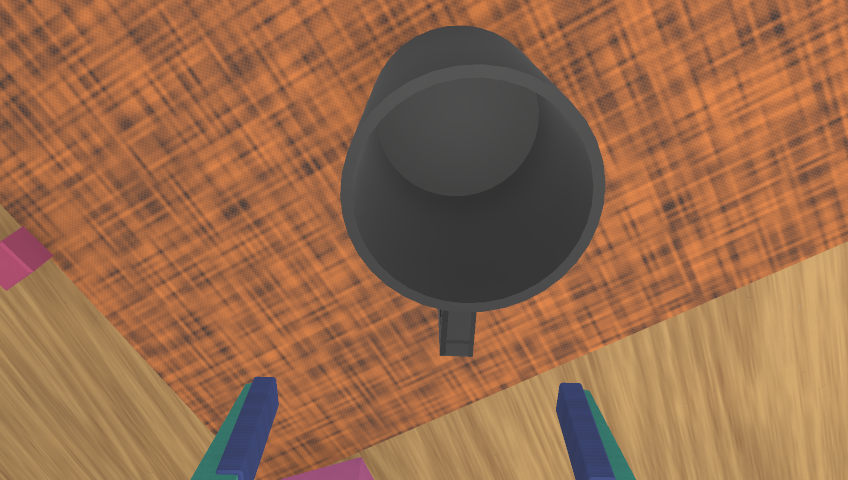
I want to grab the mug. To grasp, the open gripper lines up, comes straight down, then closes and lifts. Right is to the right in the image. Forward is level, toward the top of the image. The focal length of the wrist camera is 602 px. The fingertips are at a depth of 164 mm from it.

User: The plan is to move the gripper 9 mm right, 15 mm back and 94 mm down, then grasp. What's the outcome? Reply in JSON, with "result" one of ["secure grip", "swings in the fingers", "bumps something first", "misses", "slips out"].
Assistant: {"result": "secure grip"}

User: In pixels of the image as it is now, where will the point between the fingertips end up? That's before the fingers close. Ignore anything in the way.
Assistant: (443, 275)

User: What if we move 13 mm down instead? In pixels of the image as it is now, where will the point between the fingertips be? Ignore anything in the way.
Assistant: (418, 365)

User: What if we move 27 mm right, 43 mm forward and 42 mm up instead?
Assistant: (566, 358)

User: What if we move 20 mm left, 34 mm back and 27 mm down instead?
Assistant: (361, 420)
